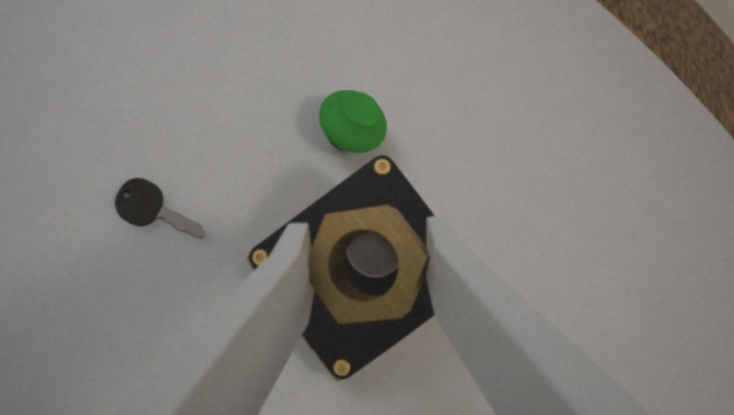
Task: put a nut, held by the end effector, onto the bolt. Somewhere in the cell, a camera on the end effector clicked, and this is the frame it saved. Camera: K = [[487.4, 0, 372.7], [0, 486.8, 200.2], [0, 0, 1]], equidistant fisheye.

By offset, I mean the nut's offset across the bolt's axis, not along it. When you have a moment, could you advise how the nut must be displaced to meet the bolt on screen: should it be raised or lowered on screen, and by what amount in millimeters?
Raised, 5.1 mm
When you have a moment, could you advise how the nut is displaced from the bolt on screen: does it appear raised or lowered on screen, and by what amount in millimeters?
Lowered, 5.1 mm
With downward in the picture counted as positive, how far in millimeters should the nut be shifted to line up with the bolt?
-5.1 mm
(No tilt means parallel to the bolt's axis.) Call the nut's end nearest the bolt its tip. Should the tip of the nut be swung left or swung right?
It should be swung left.
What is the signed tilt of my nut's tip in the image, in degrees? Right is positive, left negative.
12°
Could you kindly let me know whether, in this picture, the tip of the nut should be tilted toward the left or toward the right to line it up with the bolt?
The tip should be tilted toward the left.
